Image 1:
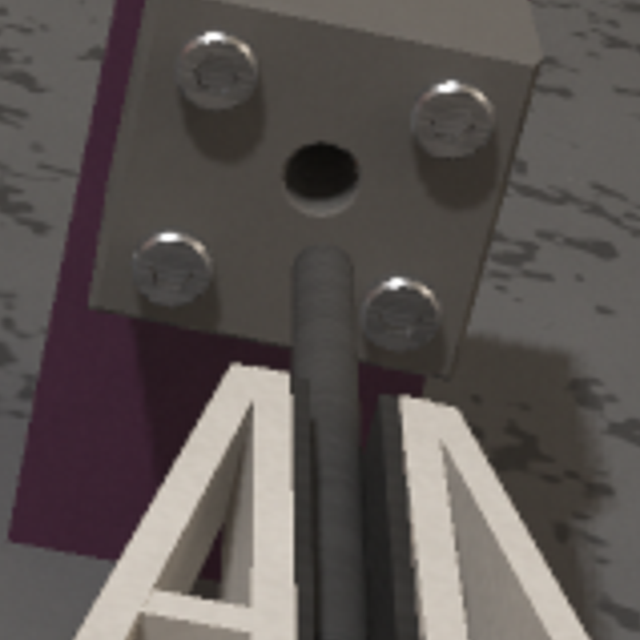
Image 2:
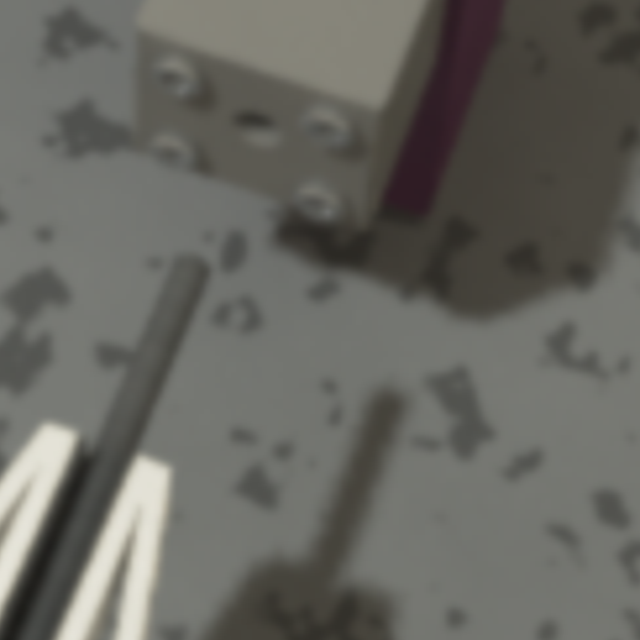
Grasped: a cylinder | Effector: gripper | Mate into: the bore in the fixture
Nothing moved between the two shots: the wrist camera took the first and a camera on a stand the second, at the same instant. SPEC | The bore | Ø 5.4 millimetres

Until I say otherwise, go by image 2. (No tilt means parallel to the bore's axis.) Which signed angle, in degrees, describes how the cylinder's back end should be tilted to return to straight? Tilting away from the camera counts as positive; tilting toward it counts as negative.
-1.5°

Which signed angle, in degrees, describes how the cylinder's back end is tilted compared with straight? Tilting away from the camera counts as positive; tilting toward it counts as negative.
+1.5°

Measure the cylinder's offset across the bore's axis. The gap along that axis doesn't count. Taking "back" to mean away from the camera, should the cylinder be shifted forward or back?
back

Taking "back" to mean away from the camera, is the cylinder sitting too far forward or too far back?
too far forward

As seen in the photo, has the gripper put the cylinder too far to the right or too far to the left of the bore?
It has put it too far to the left.

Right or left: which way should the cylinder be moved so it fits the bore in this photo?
right
